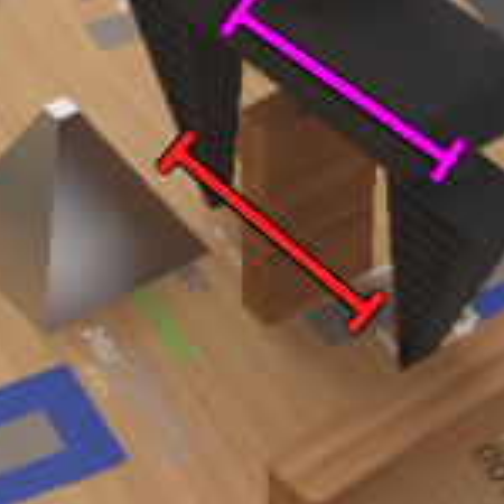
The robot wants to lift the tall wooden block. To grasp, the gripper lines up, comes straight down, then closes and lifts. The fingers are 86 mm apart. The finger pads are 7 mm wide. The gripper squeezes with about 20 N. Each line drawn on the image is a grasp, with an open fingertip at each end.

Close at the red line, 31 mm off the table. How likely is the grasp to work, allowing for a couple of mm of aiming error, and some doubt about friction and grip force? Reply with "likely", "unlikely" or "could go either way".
likely
